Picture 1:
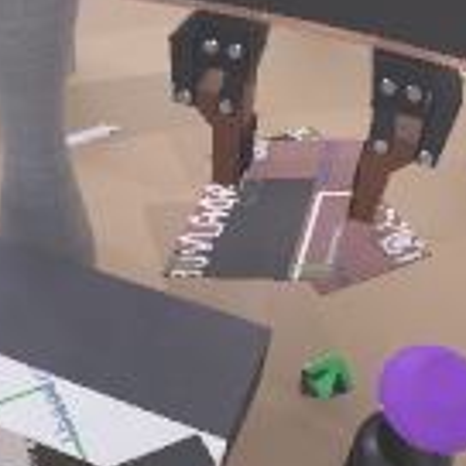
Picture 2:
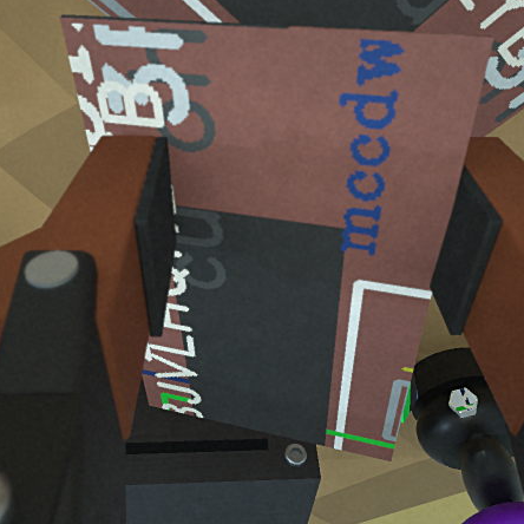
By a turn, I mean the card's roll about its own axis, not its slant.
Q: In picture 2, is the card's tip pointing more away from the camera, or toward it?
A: away

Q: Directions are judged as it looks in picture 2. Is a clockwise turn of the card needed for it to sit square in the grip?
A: no

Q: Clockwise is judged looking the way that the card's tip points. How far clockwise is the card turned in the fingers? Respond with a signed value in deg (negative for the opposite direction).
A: 16

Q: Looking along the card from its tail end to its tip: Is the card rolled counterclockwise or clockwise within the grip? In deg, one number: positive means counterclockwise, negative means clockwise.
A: -16
